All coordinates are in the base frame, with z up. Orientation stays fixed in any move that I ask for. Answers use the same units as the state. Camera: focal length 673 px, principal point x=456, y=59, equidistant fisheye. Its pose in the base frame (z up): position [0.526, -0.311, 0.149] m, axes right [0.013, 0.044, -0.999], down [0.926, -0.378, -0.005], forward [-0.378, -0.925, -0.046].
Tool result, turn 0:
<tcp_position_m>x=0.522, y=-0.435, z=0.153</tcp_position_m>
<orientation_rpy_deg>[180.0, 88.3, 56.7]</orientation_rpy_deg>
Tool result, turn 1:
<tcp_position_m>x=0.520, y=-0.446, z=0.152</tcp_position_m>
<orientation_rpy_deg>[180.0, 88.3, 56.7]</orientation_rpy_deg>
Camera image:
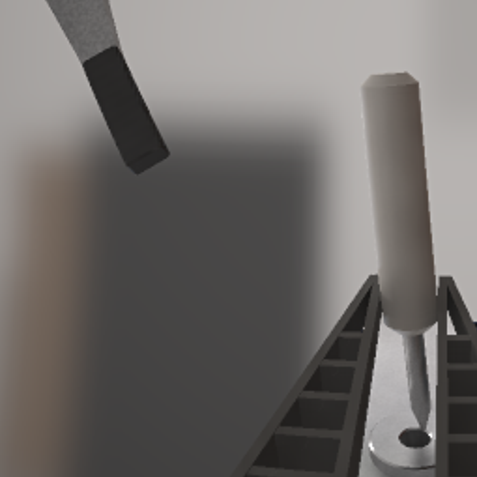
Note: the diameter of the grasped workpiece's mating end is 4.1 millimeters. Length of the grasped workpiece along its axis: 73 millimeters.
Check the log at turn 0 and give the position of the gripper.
x=0.522, y=-0.435, z=0.153
